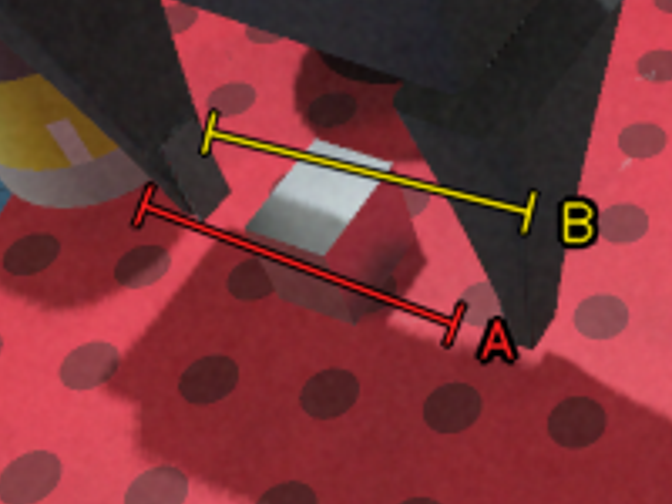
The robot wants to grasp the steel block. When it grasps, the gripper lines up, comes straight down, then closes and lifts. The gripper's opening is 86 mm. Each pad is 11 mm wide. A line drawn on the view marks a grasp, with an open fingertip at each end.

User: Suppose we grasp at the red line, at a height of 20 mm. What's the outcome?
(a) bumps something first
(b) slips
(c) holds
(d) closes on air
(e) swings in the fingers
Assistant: c
